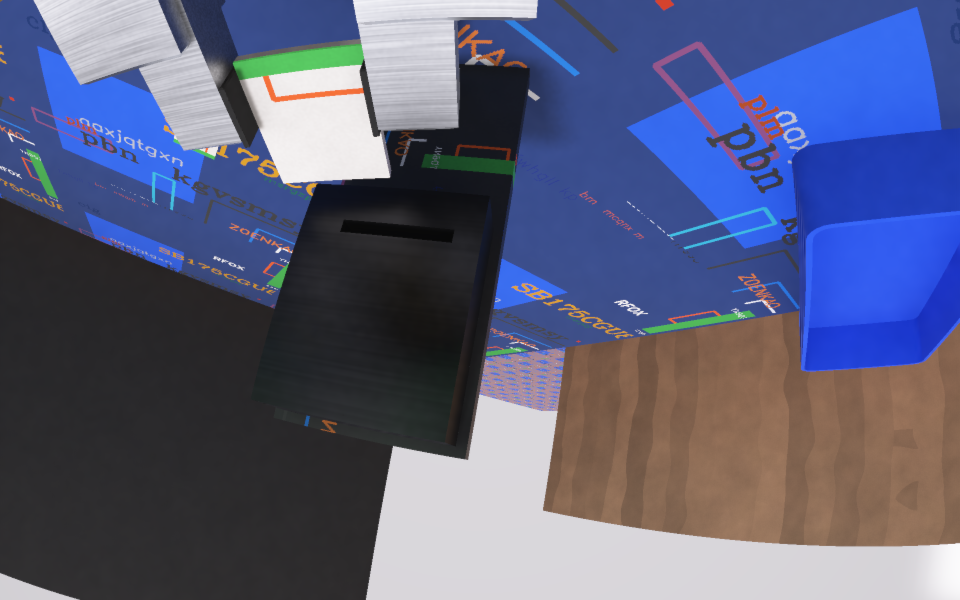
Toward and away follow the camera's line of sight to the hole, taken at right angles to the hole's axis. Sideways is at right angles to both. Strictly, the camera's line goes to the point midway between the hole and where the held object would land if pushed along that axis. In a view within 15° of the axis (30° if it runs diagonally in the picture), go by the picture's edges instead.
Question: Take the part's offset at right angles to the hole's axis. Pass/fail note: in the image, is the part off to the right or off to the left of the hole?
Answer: Off to the left

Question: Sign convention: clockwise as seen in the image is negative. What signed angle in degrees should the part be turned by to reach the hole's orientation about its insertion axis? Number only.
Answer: -10

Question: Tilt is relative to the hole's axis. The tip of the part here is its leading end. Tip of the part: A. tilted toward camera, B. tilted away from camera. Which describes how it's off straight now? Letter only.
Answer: A

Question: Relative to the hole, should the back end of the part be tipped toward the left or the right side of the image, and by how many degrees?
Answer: Toward the left side, 8 degrees

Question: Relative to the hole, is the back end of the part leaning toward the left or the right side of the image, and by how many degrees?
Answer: Toward the right side, 8 degrees

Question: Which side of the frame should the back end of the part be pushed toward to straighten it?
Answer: Left

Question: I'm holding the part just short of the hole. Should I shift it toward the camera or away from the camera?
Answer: I should shift it toward the camera.
